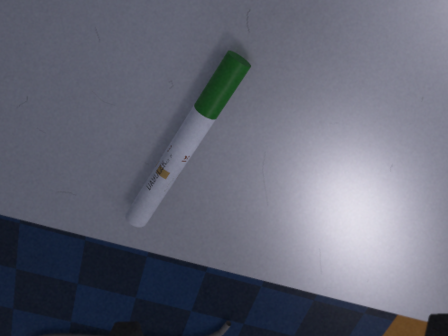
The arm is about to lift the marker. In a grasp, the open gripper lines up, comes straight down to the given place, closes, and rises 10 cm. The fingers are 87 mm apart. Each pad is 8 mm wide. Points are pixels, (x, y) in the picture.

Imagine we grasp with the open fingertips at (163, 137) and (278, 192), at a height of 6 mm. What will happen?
It's held firmly, and lifts cleanly.
